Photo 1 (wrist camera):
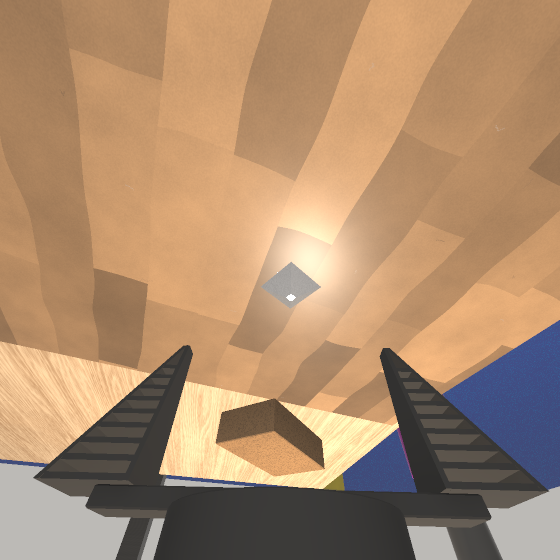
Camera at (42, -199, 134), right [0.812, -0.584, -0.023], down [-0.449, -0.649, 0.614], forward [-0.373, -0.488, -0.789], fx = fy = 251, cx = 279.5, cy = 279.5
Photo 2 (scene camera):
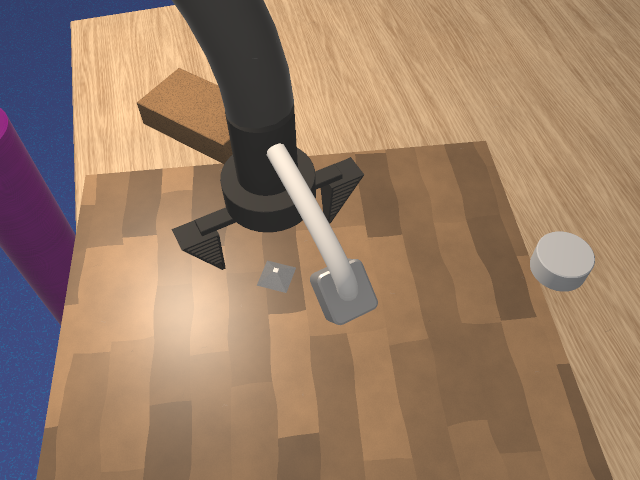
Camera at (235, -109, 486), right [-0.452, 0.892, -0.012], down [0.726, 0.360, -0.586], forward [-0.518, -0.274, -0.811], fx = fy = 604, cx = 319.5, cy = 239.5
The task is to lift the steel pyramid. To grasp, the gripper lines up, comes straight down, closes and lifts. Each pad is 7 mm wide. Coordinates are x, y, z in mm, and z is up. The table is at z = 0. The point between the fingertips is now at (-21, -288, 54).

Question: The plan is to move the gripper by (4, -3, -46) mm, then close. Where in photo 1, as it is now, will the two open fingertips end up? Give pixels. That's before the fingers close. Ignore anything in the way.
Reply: (218, 292) and (367, 293)

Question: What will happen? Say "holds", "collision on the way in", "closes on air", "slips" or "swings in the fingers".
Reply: slips
